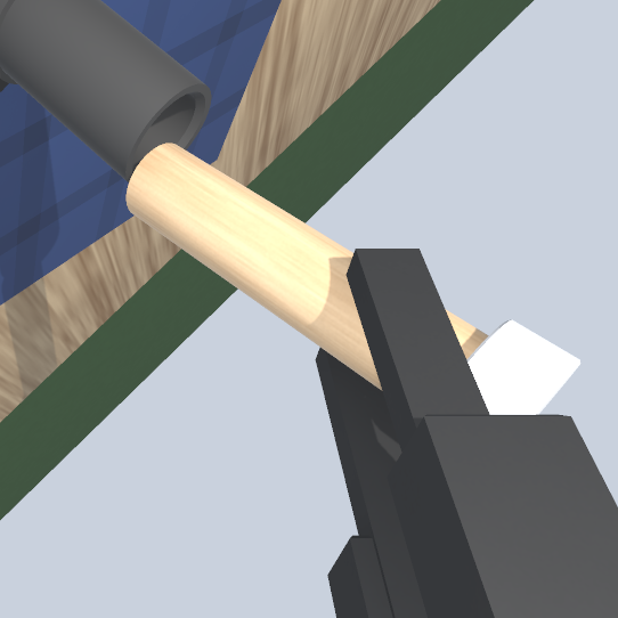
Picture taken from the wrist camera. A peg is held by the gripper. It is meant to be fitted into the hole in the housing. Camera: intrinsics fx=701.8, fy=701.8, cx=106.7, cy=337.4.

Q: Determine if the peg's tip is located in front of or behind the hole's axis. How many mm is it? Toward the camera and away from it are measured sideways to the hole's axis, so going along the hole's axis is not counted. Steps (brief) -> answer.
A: Leading end at x=155, y=180, hole at x=169, y=137
Gap along the axis ≈ 2.6 mm
Pushed straight in, it lands at x=148, y=174
Its miss has a component of 7.5 px away from the viewer
Scale that way ≈ 1.51 px/mm
Offset = 7.5 / 1.51 = 5.0 mm
=> behind, 5.0 mm

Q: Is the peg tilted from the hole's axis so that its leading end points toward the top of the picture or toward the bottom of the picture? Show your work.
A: Leading end at x=155, y=180
50 mm back along its center line: x=311, y=283
If it were straight, that would be at x=302, y=310
The difference has a component of 26.4 px toward the top of the picture
At about 4.44 px/mm, that's 26.4 / 4.44 = 5.9 mm
Its rear end leans asin(5.9 / 50) = 7° that way, so its leading end points toward the bottom of the picture
=> down

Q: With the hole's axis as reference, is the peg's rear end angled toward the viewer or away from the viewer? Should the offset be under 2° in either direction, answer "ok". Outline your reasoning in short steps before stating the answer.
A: If it were straight, the peg would be seen about 69° from end-on
It's seen about 56° from end-on
Its rear end leans 69 - 56 = 13° toward the viewer, so its leading end points away from the viewer
=> toward

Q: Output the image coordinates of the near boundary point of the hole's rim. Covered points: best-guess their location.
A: x=156, y=124

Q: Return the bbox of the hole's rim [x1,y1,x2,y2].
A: [137, 98, 200, 173]

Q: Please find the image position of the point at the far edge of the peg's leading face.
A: x=172, y=192

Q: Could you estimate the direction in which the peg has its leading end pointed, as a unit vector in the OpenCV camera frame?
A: [-0.66, -0.57, 0.49]

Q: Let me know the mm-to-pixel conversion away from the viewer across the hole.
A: 1.6
